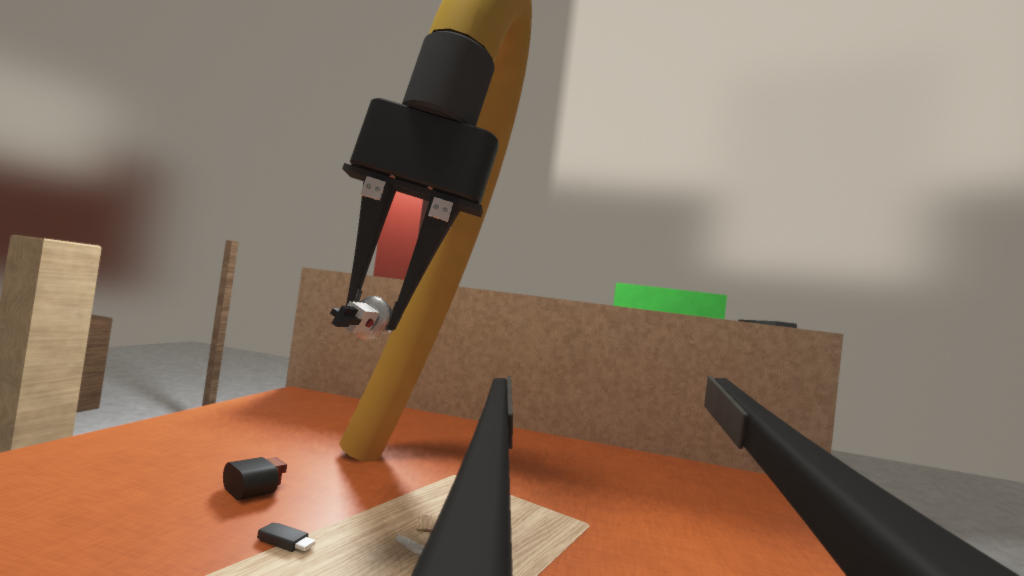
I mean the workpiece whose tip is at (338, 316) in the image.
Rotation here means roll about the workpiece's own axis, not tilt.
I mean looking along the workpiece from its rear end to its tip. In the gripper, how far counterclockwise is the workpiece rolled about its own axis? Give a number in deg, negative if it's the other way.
+14
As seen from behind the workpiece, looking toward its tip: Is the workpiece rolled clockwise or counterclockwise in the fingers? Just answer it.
Counterclockwise
